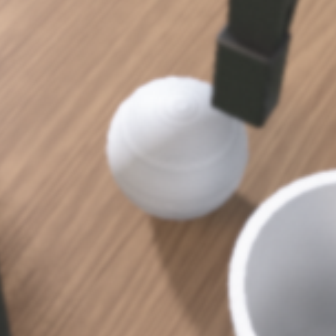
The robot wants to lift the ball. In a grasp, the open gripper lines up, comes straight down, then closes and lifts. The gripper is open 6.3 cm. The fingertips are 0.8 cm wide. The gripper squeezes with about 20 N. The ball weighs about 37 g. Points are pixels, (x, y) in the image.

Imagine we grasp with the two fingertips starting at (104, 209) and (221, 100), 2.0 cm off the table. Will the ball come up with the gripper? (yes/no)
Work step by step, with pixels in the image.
Way in: clear.
The fingers overlap it by 2.9 cm from their tips.
Width at the pads: 4.8 cm
Once gripped, the pads press on it head-on.
Weight: about 37 g
Center of mass: (177, 148), 0.4 cm horizontally from the middle of where it's gripped
The pads can hold that.
Answer: yes
